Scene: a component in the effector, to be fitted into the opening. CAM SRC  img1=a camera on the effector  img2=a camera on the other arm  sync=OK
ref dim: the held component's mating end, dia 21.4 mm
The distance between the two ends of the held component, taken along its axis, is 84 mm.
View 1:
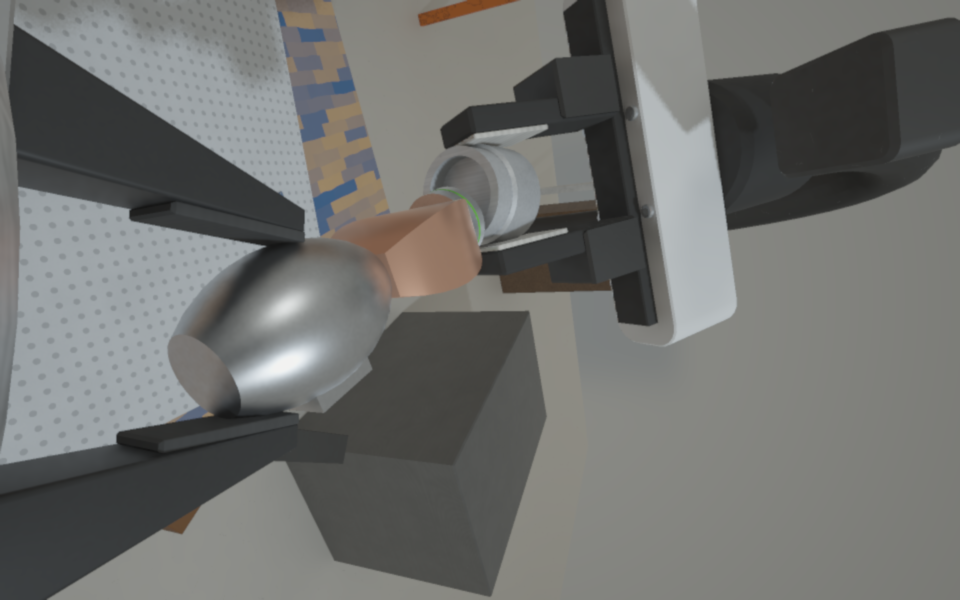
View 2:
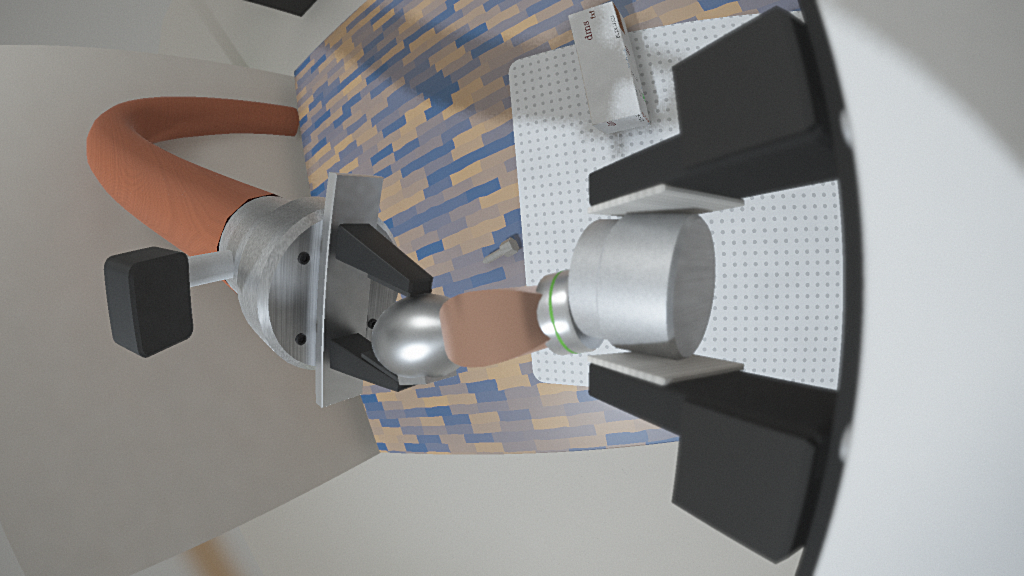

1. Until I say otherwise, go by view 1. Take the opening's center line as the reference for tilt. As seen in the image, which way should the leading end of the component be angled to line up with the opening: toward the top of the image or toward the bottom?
bottom
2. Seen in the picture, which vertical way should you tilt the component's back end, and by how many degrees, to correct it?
Up, 15°
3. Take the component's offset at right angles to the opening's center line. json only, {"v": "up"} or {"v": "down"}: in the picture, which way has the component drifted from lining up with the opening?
{"v": "down"}
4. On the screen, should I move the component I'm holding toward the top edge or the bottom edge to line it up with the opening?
top
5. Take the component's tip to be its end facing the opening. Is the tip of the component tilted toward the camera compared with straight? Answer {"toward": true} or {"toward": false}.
{"toward": false}
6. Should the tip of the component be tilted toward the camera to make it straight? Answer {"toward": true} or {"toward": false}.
{"toward": true}
